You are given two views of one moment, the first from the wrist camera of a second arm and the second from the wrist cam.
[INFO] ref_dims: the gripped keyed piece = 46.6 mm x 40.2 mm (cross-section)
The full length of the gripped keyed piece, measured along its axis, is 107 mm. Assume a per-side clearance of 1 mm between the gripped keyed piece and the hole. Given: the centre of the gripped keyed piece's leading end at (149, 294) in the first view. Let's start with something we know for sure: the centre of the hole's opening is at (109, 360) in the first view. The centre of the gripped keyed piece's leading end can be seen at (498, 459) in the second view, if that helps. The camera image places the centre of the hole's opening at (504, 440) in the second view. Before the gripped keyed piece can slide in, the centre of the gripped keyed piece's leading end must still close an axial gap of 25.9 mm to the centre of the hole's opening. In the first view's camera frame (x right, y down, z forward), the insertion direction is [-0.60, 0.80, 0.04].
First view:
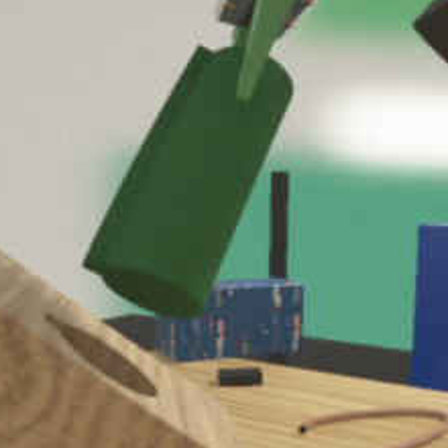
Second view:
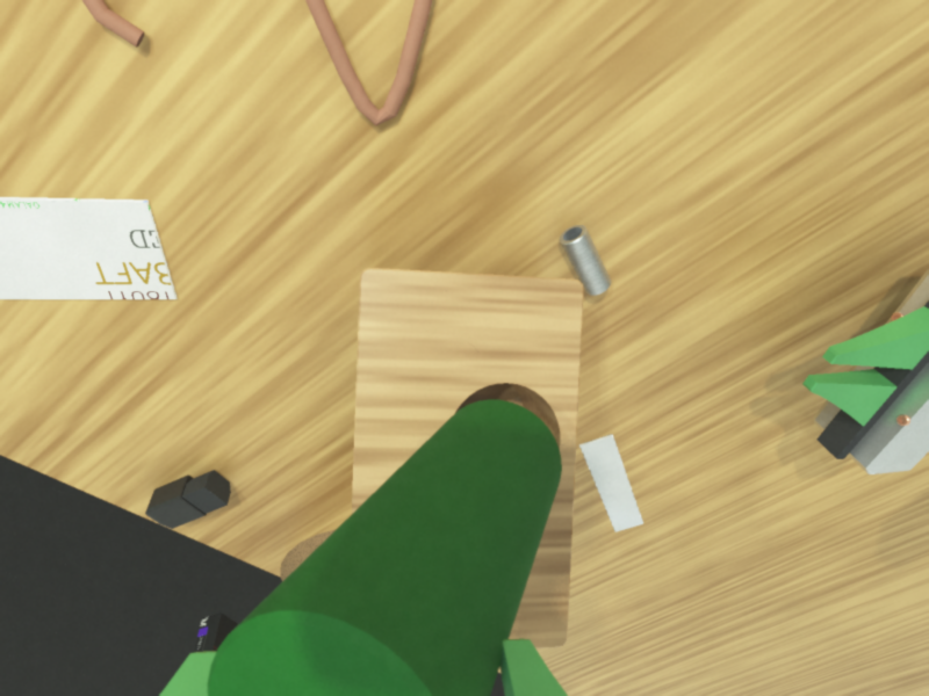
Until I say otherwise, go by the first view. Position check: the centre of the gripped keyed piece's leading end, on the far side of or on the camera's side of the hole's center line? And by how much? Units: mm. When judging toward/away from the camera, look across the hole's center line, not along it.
8 mm to the far side
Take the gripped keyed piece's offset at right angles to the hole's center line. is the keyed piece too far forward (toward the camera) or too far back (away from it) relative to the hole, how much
too far back, 8 mm
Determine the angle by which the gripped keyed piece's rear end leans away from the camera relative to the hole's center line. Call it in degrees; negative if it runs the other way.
+24
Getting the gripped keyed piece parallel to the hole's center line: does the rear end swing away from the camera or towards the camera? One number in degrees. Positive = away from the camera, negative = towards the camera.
-24
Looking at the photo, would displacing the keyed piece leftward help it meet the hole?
No
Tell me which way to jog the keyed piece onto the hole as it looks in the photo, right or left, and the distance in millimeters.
Right, 2 millimeters
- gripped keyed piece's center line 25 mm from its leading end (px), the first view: (174, 235)
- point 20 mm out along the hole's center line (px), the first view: (141, 313)
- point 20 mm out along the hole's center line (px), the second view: (517, 452)
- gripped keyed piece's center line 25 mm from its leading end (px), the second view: (477, 493)
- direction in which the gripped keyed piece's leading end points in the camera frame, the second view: [0.29, -0.19, 0.94]
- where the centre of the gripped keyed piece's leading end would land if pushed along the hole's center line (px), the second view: (483, 443)
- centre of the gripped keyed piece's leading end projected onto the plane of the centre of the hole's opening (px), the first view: (107, 353)
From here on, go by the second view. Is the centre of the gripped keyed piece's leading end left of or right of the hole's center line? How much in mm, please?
8 mm left
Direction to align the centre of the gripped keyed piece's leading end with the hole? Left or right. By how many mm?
8 mm right
